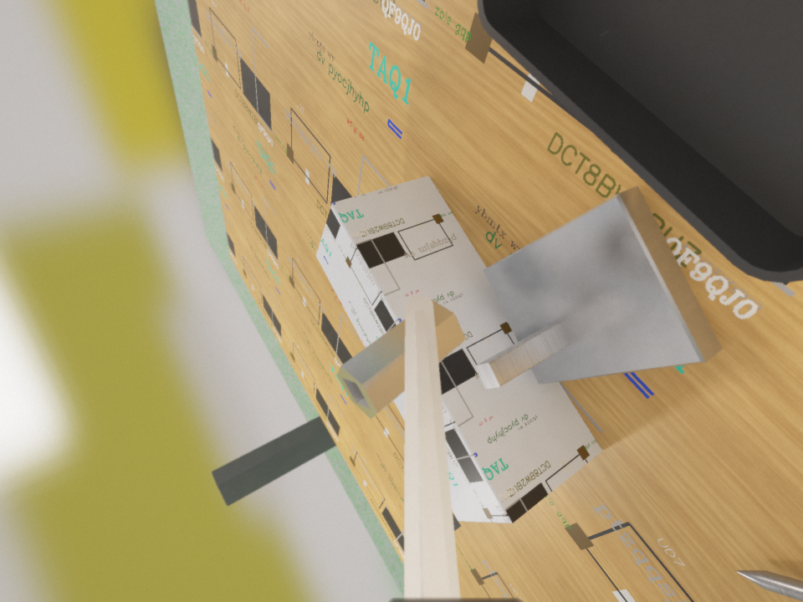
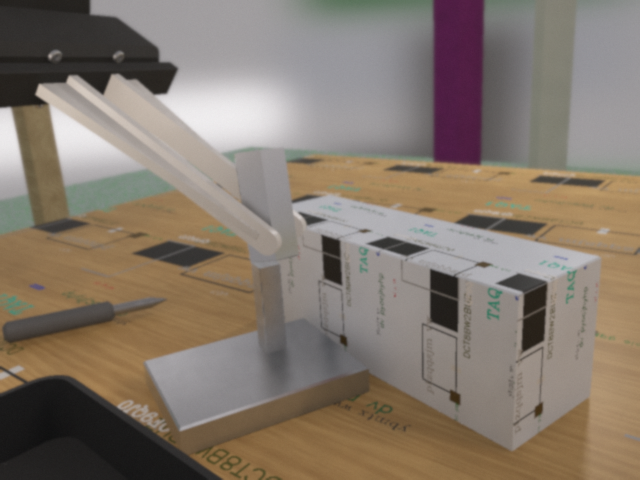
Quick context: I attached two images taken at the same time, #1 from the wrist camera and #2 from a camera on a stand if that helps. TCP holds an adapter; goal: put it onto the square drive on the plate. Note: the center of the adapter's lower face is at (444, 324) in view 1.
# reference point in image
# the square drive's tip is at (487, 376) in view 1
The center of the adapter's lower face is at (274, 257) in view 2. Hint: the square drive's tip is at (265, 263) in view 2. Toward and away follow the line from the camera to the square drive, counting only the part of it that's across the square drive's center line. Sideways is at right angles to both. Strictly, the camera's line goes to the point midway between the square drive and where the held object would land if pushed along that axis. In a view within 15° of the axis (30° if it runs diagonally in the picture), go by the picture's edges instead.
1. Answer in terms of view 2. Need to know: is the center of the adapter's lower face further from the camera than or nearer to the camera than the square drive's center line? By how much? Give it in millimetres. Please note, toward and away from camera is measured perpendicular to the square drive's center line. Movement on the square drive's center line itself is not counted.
Nearer, 24.3 mm
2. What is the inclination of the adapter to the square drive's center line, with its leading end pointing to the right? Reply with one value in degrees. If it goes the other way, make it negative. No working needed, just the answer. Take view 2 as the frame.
3
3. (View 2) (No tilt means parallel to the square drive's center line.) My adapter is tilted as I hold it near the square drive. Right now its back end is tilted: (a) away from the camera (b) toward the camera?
a
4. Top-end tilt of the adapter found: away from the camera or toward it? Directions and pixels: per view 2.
The top end is tilted 10° away from the camera.
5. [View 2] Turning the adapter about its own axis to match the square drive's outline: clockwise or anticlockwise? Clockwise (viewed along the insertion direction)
Anticlockwise
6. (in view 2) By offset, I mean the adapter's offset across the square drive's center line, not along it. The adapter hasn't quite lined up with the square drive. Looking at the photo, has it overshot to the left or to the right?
It has overshot to the right.
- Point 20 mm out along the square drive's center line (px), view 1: (444, 400)
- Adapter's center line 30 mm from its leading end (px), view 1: (379, 375)
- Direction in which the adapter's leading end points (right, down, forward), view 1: [0.73, -0.51, 0.45]
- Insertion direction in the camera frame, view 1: [0.82, -0.35, 0.46]
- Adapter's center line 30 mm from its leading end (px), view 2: (262, 176)
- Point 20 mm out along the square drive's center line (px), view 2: (261, 216)
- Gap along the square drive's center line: 10.4 mm
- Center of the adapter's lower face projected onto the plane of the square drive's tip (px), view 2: (276, 283)
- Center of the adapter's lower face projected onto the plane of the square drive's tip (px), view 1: (466, 313)
